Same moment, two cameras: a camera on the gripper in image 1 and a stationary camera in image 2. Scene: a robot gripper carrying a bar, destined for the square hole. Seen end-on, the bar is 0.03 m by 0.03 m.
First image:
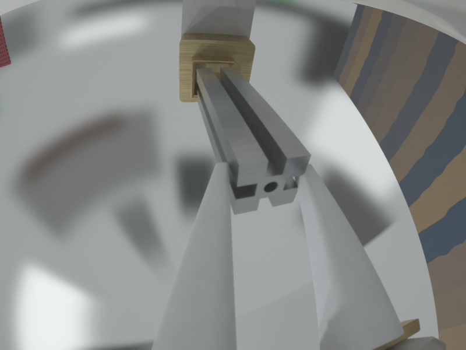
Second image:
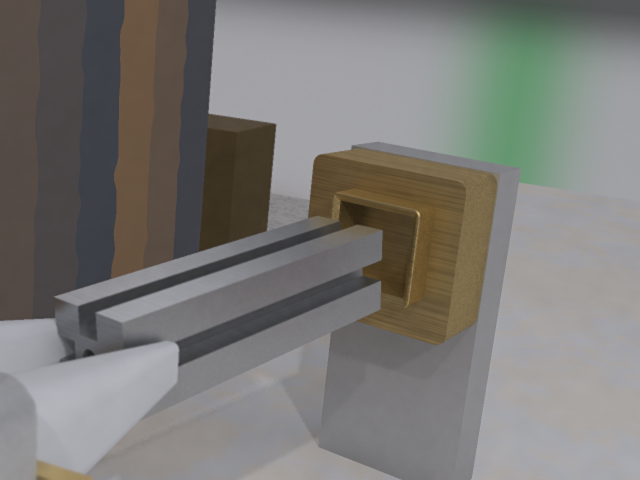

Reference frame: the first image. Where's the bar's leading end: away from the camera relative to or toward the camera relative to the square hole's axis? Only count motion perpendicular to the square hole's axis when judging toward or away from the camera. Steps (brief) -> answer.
The first image: leading end at (215,84), square hole at (212,80)
The second image: leading end at (348,261), square hole at (369,249)
Let g be the gap along the axis, d the offset away from the first image's camera, and s the offset to the right in the first image
s ≈ 1.6 mm
In the first image it looks 3.4 mm out along the axis: 0.42 g + 0.91 d - 0.01 s = 3.4
In the second image it looks 8.7 mm out along the axis: 0.52 g - 0.25 d + 0.82 s = 8.7
Solving: g = 13.1 mm, d = -2.3 mm
Answer: toward
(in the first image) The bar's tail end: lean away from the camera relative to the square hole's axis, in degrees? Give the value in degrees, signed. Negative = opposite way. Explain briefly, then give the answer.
Leading end at (215,84)
50 mm back along its center line: (230,111)
If it were straight, that would be at (220,117)
The difference has a component of 4.0 px toward the camera
At about 1.28 px/mm, that's 4.0 / 1.28 = 3.1 mm
Its tail end leans asin(3.1 / 50) = 4° that way, so its leading end points away from the camera
Answer: -4
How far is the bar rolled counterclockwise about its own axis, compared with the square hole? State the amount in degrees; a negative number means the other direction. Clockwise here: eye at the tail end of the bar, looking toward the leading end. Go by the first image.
3
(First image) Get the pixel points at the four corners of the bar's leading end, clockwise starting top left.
(196,68), (233,66), (231,99), (197,102)
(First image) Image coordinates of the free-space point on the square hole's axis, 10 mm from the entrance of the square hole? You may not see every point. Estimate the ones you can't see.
(213,85)
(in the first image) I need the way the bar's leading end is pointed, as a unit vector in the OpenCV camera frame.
[-0.26, -0.69, 0.68]
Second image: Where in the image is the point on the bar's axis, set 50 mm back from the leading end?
(254,297)
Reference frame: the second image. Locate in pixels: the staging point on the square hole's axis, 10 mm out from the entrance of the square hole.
(355,254)
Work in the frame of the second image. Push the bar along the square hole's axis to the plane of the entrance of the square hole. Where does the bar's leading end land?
(365,255)
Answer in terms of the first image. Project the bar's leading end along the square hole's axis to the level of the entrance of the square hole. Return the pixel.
(214,78)
